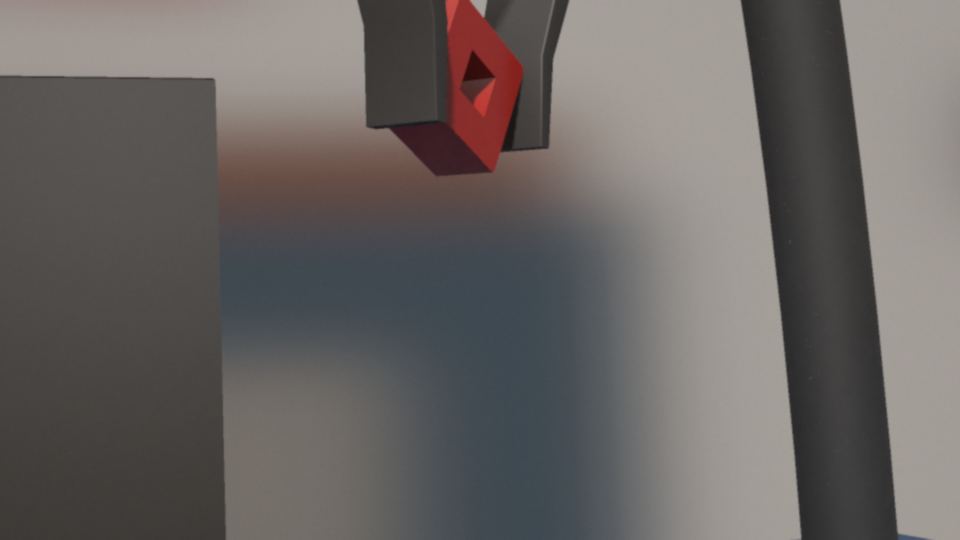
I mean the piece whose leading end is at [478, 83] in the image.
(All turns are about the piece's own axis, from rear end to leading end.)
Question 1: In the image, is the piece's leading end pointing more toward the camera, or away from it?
toward
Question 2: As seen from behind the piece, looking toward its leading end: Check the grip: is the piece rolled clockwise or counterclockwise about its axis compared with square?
counterclockwise
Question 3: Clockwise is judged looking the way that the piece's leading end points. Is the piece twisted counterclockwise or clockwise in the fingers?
counterclockwise
